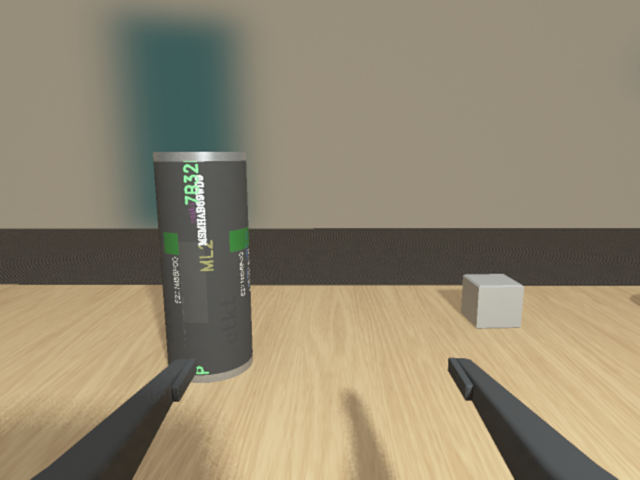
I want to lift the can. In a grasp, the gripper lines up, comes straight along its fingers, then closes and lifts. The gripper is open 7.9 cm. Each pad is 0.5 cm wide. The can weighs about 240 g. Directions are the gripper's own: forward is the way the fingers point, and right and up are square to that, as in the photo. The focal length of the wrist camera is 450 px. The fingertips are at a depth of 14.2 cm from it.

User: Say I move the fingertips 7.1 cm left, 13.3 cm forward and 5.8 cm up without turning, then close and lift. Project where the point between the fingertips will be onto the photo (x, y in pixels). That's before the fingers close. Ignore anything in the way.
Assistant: (200, 168)

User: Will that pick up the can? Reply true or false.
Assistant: true

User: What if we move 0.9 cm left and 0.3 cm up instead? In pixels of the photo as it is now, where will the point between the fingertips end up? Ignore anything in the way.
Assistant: (292, 355)

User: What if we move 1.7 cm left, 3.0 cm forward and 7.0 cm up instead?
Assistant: (274, 141)

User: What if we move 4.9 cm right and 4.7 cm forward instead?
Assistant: (438, 312)
